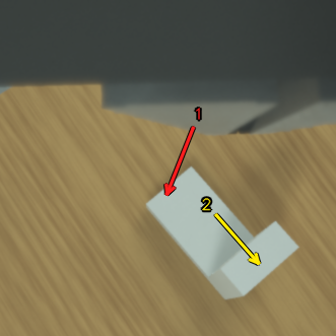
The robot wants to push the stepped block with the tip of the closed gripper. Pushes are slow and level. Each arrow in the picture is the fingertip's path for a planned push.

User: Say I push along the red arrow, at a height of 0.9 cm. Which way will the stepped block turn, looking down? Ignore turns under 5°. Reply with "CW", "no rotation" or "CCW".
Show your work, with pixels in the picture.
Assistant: The push goes from (193, 127) to (167, 193).
In the picture, it goes mostly down.
The center of mass is at (229, 248). Projected to the push's height, it's at (225, 251).
The push's line passes left of the center of mass.
Pushing down, left of the center of mass, turns it counterclockwise.
Answer: CCW
